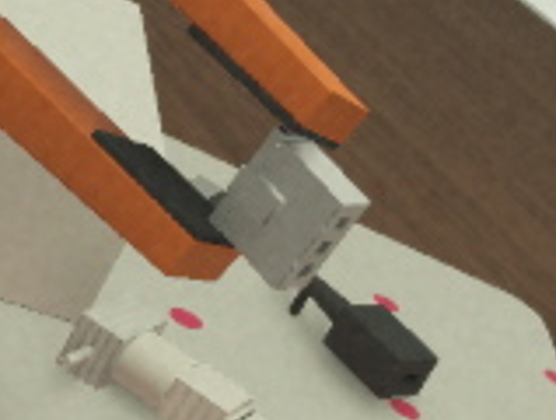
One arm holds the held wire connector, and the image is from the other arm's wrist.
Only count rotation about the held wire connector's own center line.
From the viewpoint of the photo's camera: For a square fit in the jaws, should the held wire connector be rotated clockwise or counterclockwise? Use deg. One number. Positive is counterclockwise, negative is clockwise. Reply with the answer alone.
-15
